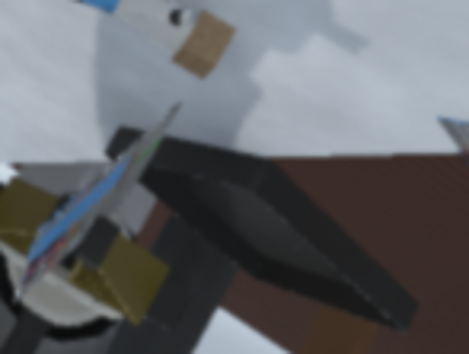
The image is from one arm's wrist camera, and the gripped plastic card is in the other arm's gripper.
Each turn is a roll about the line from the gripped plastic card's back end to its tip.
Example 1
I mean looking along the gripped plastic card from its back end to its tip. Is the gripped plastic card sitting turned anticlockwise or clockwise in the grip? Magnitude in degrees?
Anticlockwise, 16 deg
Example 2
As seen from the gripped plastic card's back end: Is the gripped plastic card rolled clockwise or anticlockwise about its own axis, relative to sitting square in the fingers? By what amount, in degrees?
Anticlockwise, 16 deg
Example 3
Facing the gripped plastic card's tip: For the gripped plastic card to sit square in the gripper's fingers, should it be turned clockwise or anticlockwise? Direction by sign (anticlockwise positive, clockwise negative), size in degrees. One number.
16
